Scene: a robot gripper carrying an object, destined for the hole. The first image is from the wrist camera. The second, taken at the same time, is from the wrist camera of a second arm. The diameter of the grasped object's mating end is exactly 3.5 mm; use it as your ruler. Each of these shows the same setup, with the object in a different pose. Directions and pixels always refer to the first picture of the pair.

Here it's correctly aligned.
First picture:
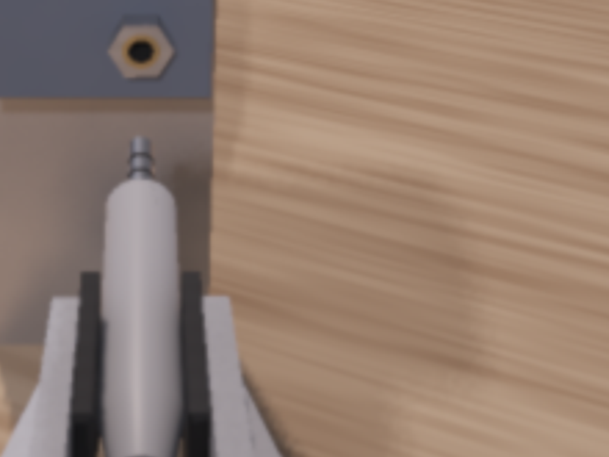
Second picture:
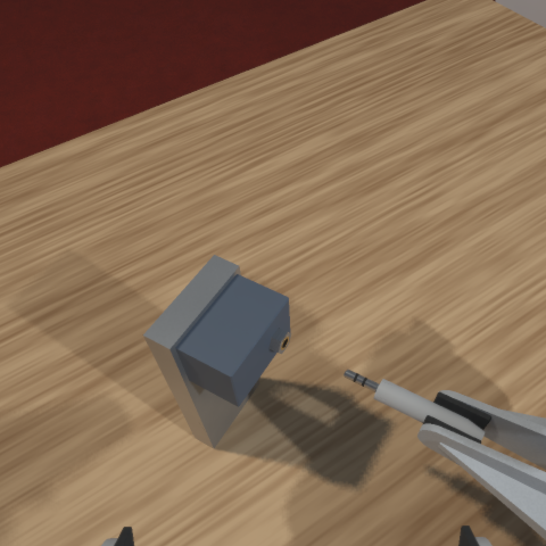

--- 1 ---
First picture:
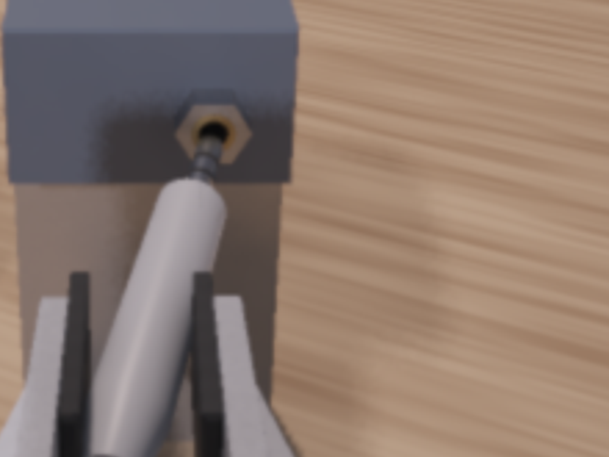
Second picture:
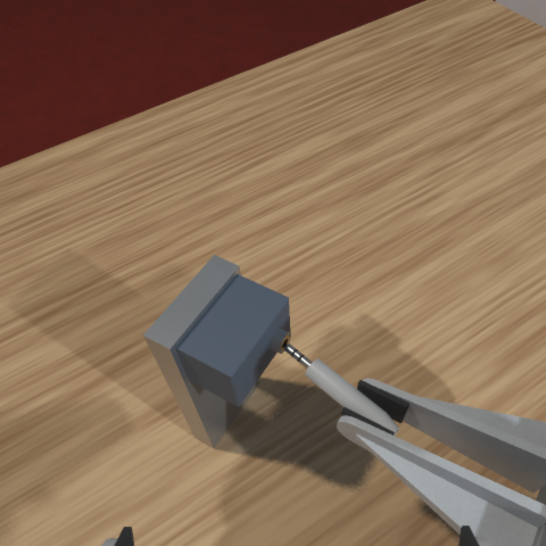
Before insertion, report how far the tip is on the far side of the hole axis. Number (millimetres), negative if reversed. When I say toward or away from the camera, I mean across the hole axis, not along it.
1.2

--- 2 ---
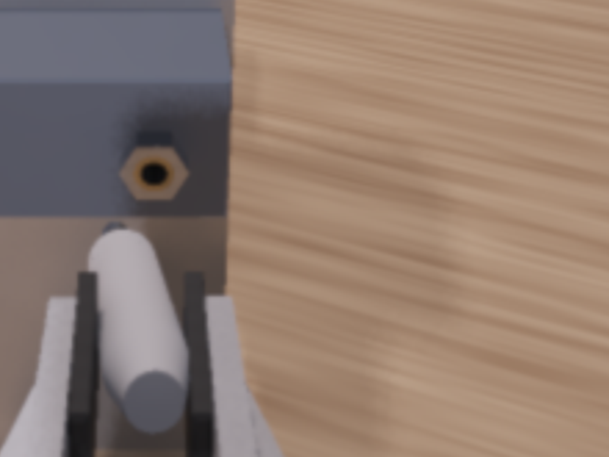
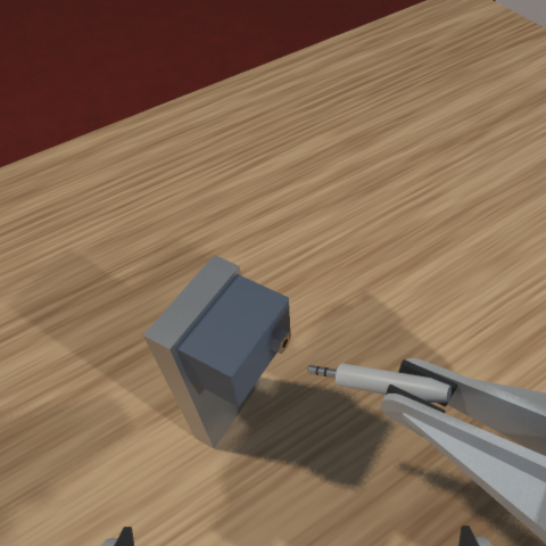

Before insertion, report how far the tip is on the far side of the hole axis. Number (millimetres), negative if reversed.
0.1

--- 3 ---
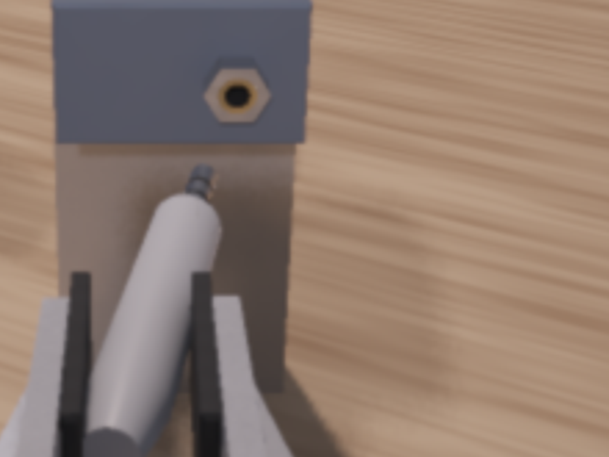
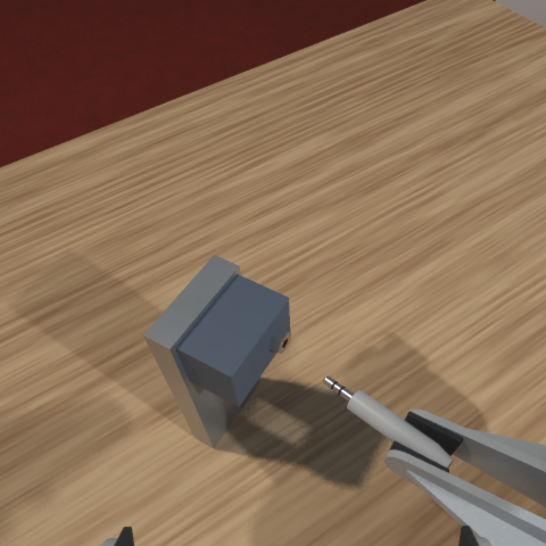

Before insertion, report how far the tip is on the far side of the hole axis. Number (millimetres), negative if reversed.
-0.9
